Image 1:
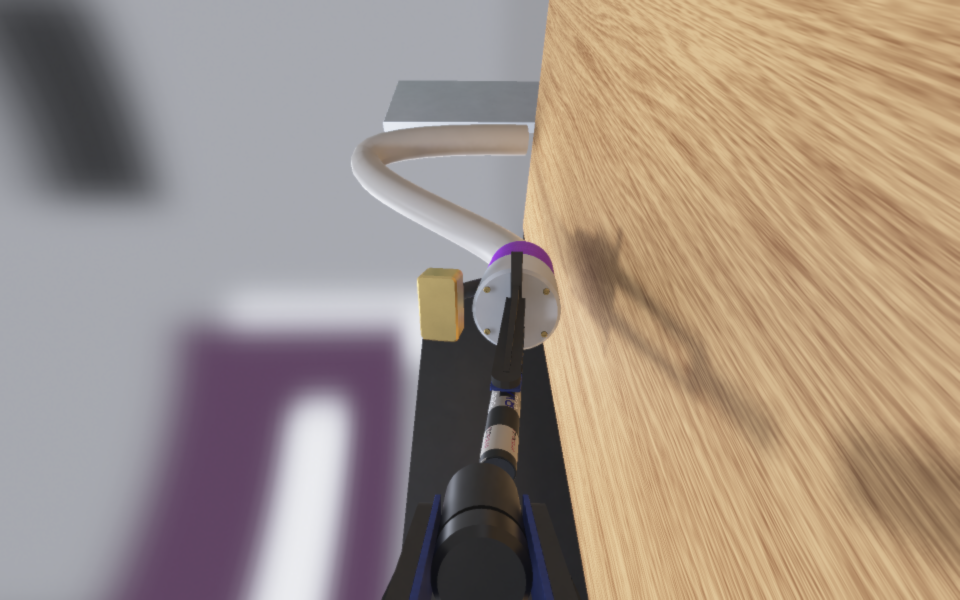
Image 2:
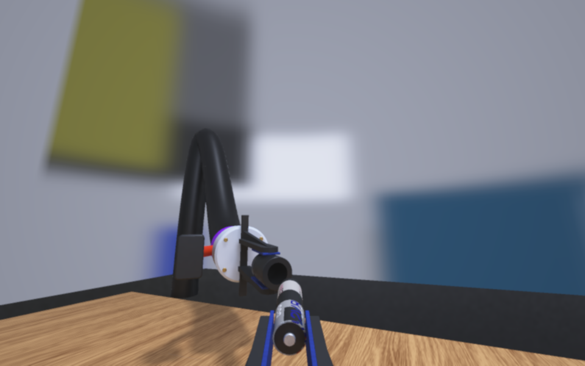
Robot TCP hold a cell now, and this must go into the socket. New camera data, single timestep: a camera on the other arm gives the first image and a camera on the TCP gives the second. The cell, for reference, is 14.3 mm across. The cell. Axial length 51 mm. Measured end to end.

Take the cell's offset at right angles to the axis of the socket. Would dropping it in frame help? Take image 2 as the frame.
No
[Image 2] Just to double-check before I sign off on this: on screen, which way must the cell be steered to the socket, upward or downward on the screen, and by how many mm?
Upward, 6 mm
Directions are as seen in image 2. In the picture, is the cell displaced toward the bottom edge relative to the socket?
Yes
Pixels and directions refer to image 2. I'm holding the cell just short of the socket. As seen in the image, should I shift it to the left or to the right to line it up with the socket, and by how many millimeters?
To the left, 1 mm
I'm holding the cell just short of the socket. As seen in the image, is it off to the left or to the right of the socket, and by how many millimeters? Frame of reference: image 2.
To the right, 1 mm
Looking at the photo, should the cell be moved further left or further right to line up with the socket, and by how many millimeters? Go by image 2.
Further left, 1 mm
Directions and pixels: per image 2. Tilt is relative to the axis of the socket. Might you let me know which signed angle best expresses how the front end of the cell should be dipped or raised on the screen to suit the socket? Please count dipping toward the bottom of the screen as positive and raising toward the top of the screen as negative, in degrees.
+7°
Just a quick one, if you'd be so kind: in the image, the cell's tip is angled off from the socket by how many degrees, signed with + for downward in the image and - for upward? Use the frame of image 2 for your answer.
-7°
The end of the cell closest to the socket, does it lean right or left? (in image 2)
It leans right.
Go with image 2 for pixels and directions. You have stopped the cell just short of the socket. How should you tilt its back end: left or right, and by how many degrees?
Right, 22°
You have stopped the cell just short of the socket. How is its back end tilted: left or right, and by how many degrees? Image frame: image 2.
Left, 22°
